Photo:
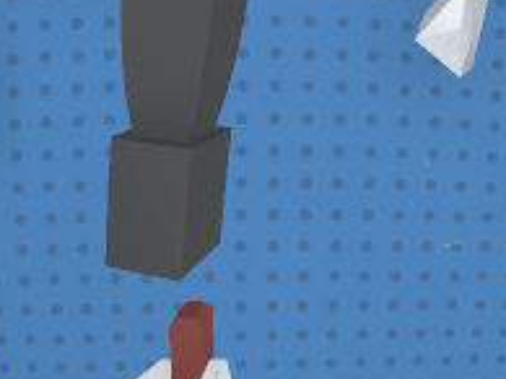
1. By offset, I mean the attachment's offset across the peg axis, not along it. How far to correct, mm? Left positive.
-3.8 mm

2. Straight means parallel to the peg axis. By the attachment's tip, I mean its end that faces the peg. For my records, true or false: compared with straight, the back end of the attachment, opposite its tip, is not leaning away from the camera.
True

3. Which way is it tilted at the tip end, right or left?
left

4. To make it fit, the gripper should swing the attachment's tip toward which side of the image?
Right

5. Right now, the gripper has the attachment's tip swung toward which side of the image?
Left

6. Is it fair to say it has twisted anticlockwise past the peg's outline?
No

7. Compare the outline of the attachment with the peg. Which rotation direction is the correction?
Counterclockwise

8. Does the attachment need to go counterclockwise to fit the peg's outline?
Yes
